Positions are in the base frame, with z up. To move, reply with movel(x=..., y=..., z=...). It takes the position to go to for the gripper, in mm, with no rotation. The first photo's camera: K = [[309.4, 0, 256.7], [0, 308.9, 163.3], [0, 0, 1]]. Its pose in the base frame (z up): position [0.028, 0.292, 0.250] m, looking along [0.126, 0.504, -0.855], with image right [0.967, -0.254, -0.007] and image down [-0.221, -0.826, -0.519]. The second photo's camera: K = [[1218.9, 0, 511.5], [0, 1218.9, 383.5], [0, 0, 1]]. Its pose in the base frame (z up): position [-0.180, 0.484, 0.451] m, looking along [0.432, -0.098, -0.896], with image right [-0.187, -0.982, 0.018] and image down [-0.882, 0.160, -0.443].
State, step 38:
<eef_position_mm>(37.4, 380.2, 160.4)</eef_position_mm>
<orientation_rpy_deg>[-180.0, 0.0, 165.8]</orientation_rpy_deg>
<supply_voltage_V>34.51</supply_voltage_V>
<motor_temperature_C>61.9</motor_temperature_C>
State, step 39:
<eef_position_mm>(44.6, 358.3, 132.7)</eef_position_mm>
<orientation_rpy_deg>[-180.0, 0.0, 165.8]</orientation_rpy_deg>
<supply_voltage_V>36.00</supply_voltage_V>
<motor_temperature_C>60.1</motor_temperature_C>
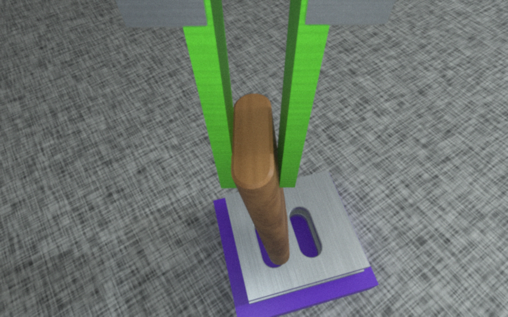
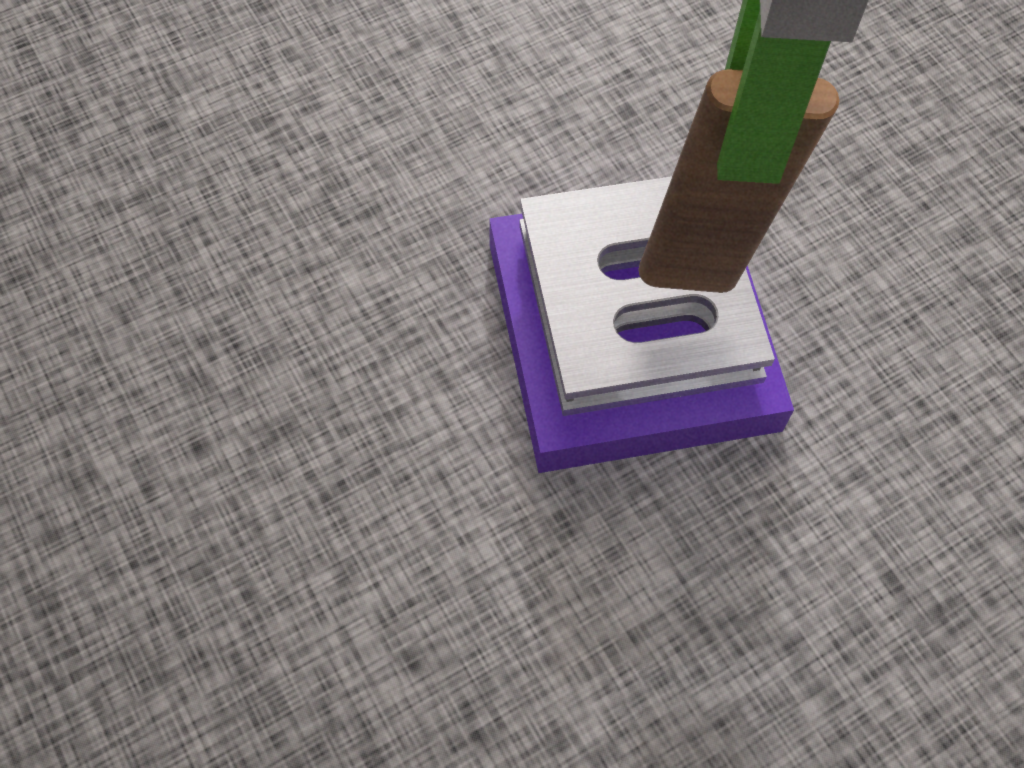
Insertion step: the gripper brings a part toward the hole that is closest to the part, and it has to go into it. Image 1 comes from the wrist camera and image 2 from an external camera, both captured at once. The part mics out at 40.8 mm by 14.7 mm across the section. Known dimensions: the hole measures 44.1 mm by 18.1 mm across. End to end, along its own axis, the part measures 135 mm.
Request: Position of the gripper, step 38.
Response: (37.4, 380.2, 160.4)
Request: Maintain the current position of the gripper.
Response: movel(x=44.6, y=358.3, z=132.7)
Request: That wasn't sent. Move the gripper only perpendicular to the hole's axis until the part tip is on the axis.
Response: movel(x=40.0, y=365.2, z=132.7)
